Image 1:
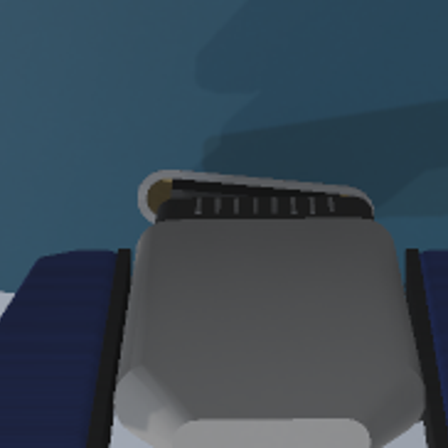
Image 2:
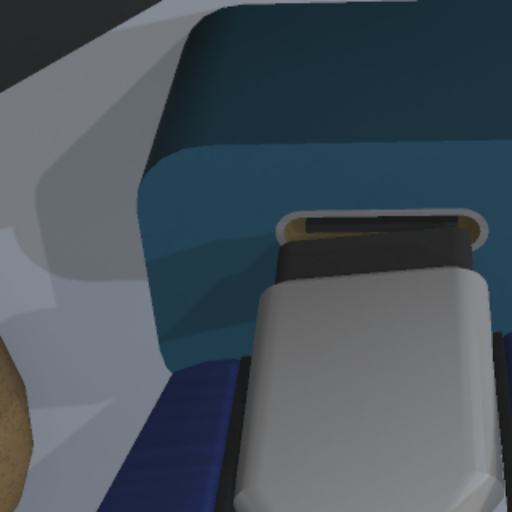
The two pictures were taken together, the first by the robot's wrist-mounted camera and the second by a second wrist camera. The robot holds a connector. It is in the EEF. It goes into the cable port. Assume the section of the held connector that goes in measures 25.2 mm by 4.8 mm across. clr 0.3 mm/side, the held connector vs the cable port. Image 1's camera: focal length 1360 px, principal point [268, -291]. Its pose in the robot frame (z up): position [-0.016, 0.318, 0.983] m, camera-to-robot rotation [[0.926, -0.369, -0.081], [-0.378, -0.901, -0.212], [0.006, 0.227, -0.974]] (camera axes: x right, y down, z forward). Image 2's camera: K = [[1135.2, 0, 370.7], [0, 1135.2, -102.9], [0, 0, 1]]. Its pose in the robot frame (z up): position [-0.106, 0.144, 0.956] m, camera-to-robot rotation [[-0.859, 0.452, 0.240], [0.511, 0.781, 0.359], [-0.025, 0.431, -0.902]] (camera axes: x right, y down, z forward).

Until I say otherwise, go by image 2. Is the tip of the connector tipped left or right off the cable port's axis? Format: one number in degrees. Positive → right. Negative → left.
0
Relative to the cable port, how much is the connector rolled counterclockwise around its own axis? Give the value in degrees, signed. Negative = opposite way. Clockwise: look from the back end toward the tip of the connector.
6
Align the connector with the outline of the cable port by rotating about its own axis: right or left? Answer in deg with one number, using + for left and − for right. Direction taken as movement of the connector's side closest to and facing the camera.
-6
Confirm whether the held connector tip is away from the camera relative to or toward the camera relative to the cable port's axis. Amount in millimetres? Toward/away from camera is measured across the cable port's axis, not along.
0 mm
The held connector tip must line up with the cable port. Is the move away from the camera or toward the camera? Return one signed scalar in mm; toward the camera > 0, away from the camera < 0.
0
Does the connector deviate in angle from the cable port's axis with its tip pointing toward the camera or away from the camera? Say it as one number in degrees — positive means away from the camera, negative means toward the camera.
-6
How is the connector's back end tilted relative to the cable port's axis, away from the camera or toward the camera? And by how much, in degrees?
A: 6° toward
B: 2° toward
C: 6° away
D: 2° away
C
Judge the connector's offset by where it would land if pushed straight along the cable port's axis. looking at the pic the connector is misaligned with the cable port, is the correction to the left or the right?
to the right
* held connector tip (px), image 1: [264, 215]
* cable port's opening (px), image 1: [256, 206]
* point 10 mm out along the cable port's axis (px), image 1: [255, 259]
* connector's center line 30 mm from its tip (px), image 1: [269, 374]
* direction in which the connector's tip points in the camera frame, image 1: [-0.02, -0.13, 0.99]
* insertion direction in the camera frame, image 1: [-0.01, -0.23, 0.97]
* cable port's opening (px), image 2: [381, 232]
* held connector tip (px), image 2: [374, 245]
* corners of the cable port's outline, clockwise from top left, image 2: [284, 217], [478, 214], [478, 246], [287, 249]
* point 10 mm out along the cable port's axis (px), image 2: [380, 288]
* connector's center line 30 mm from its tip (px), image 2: [368, 464]
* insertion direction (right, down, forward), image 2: [0.03, -0.43, 0.90]
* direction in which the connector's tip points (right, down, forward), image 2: [0.02, -0.52, 0.85]
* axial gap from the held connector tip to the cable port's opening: 2 mm
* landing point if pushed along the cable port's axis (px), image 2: [374, 234]
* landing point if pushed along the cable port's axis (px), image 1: [264, 204]
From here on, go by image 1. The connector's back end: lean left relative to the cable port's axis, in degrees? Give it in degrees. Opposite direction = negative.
-1
